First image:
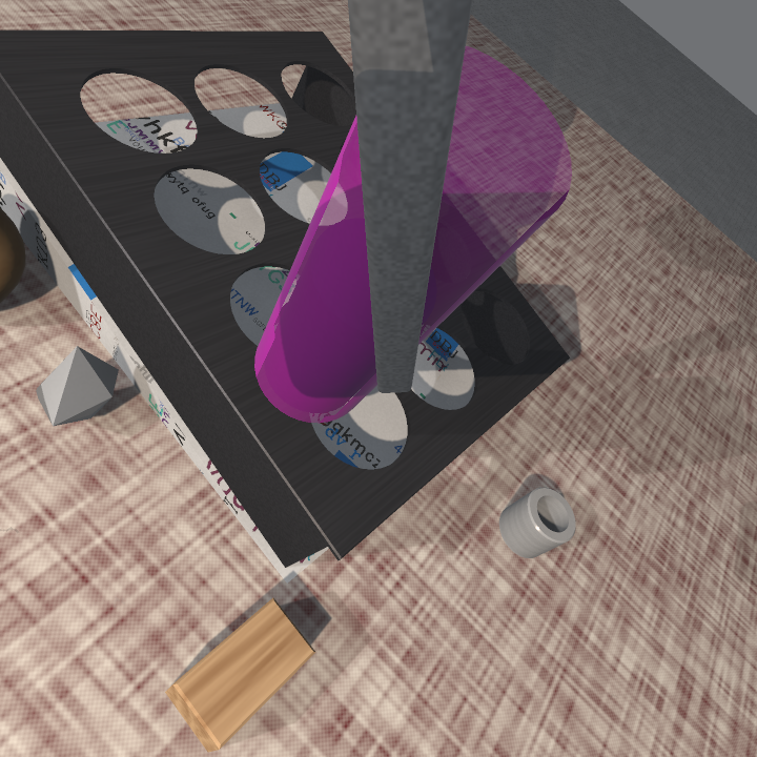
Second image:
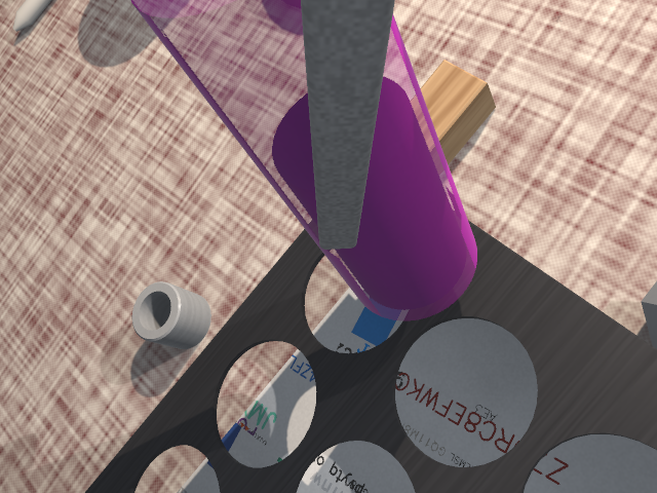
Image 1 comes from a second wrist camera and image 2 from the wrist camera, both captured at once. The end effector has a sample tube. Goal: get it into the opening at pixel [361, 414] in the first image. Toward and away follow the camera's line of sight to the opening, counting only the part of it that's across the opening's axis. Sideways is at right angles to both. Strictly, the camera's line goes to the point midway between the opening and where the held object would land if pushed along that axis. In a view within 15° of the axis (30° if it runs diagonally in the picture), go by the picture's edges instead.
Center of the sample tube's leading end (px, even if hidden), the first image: (311, 369)
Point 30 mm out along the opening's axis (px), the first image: (425, 361)
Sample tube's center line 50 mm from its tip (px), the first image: (395, 247)
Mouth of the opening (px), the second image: (355, 290)
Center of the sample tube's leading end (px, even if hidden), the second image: (413, 263)
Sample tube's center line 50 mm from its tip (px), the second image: (317, 90)
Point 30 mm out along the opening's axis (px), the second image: (284, 241)
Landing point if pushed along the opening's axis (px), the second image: (433, 282)
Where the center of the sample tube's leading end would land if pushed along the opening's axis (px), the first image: (292, 391)

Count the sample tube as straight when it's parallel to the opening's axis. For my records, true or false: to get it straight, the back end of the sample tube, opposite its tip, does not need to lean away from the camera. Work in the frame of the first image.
False

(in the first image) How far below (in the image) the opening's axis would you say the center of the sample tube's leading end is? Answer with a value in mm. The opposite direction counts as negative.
-16.4

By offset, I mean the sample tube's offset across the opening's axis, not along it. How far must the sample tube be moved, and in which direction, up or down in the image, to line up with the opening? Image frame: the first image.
16.4 mm down

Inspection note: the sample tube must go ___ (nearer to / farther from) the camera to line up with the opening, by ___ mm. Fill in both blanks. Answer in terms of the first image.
Farther from, 10.1 mm

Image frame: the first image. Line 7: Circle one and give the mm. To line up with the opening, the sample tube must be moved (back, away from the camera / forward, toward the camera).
Back, away from the camera, 10.1 mm

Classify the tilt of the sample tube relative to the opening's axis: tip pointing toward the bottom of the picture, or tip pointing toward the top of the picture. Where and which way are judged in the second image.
Down

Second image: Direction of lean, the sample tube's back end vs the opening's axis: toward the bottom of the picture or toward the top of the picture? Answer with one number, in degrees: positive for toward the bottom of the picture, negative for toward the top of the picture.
-10
